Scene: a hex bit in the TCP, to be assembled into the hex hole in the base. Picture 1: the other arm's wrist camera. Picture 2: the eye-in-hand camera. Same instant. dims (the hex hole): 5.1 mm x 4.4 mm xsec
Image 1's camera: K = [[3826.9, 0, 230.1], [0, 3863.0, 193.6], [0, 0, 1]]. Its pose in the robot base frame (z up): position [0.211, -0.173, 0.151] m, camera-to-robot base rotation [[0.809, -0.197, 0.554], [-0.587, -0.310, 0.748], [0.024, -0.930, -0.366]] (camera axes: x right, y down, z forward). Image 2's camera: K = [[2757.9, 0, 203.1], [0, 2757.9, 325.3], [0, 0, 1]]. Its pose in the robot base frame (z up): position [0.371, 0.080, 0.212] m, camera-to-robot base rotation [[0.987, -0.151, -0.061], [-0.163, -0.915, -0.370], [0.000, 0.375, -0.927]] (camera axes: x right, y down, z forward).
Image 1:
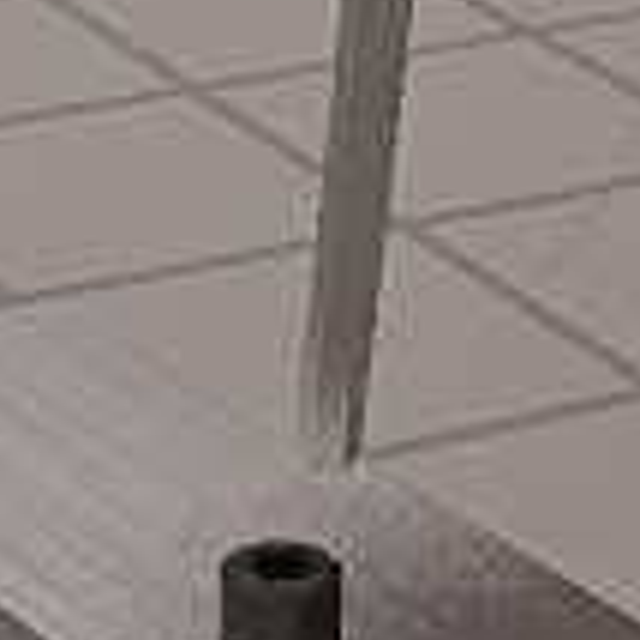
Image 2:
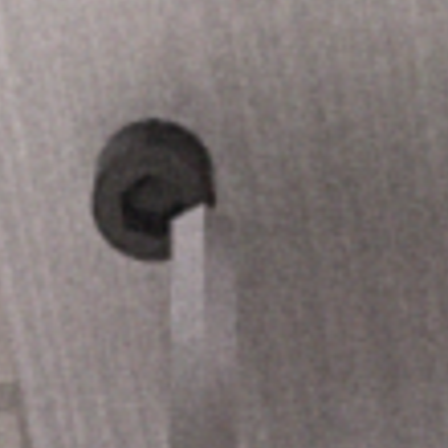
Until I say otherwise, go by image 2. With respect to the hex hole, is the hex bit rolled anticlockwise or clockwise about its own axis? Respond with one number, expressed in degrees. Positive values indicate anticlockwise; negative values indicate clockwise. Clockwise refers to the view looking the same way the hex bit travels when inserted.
-9
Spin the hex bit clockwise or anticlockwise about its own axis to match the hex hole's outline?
anticlockwise
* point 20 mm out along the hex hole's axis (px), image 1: (290, 299)
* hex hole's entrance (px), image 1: (281, 566)
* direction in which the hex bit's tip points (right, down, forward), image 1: [-0.08, 0.88, 0.47]
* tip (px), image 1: (325, 457)
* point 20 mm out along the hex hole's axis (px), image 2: (147, 312)
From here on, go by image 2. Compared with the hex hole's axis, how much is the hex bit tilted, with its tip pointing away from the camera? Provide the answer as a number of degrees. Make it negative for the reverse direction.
-8
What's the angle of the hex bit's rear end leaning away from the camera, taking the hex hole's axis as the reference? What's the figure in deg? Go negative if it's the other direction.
8
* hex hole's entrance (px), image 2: (153, 206)
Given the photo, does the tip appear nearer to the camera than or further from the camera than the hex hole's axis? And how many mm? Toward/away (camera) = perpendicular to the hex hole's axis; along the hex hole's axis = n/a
nearer, 0.7 mm
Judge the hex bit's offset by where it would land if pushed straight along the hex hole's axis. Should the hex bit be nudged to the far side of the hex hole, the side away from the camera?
Yes
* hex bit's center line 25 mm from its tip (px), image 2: (203, 430)
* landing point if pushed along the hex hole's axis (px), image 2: (203, 197)
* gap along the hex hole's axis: 7.3 mm
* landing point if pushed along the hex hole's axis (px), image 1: (322, 552)
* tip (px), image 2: (203, 233)
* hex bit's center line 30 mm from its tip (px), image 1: (369, 69)
